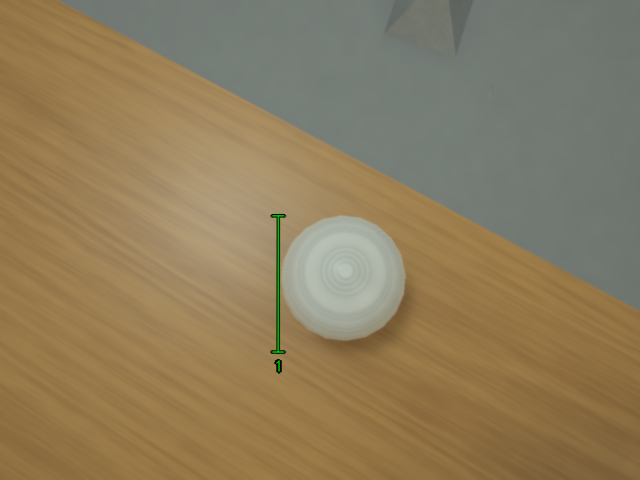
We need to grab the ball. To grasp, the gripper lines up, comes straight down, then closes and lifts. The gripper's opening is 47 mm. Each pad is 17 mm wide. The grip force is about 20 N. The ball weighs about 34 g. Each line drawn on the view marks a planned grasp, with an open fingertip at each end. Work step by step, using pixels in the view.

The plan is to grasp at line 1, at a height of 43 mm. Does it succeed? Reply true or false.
Open fingertips: [278, 215] and [278, 352]
Way in: clear.
Between the pads: nothing. They close 1 mm short of it.
Answer: false
